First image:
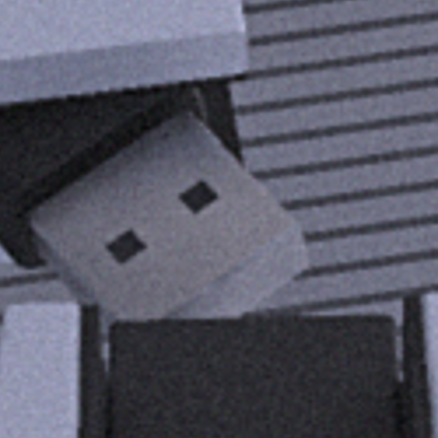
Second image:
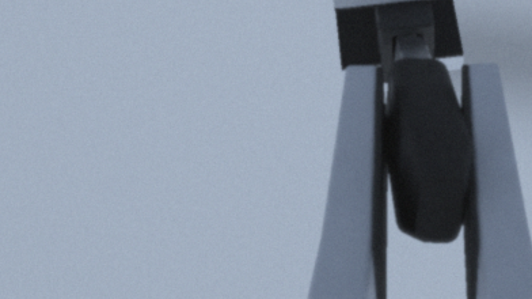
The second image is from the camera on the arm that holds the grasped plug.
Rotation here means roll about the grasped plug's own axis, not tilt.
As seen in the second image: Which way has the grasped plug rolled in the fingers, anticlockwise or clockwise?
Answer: Clockwise
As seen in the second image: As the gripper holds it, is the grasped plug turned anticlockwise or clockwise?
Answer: Clockwise
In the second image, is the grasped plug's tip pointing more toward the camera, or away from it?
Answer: Away
